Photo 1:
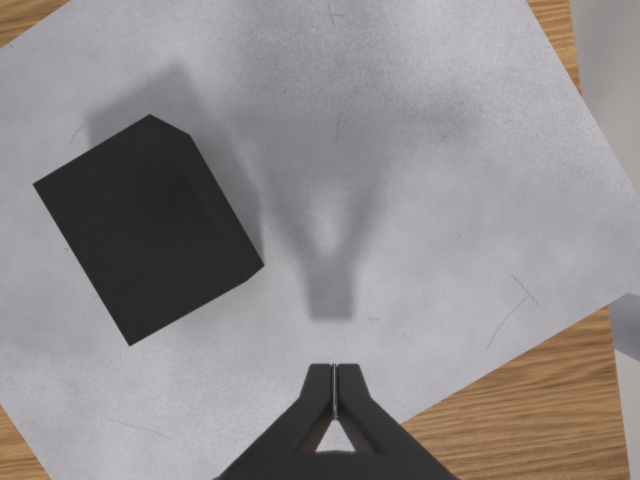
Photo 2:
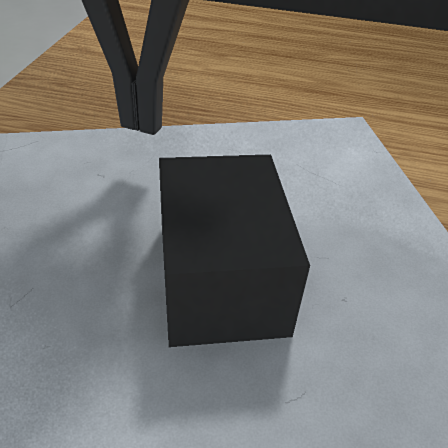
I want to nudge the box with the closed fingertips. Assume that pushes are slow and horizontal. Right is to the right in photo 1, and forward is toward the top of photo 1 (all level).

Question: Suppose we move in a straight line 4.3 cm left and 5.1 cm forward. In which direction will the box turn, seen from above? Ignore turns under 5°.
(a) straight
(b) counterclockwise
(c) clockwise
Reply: b

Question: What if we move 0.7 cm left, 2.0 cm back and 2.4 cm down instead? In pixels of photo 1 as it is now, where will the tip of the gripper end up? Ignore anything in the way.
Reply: [317, 397]
